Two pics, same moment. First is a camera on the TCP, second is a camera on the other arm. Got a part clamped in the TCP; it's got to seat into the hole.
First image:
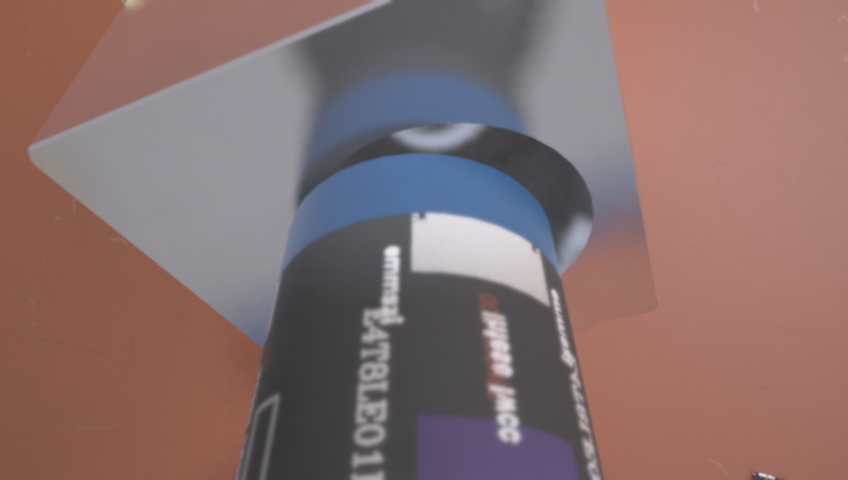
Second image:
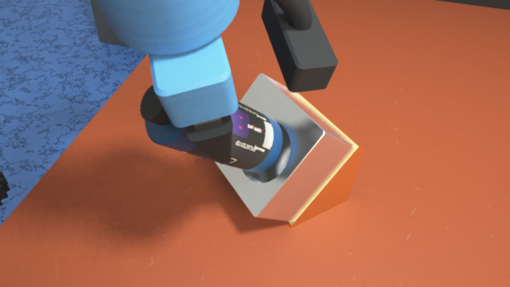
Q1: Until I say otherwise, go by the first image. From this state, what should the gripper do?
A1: Move the part 6.1 mm to the right. Then push it straight in.
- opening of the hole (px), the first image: [450, 235]
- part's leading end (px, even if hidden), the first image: [420, 247]
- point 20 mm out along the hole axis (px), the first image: [455, 321]
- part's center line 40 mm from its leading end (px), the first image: [420, 448]
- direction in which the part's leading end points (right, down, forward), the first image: [0.00, -0.74, 0.68]
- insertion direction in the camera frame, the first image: [-0.01, -0.76, 0.66]
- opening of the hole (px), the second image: [263, 151]
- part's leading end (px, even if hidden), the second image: [259, 144]
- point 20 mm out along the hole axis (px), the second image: [249, 146]
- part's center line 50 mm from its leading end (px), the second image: [221, 129]
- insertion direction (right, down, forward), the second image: [0.63, 0.22, 0.74]
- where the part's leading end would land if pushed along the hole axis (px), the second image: [261, 145]
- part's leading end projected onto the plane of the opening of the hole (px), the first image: [419, 236]
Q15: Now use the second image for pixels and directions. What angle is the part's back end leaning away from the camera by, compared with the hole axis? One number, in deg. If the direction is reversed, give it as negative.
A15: -1
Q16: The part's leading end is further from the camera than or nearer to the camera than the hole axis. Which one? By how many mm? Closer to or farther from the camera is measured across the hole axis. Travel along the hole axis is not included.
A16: further, 4.3 mm
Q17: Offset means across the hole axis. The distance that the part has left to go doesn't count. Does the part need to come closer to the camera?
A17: Yes.
